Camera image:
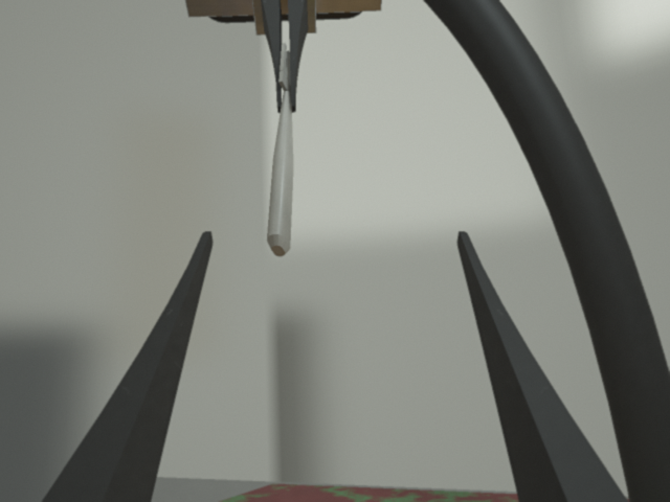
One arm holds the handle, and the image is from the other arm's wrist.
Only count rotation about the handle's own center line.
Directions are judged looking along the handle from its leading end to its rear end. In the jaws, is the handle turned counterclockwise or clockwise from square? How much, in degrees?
Counterclockwise, 19°
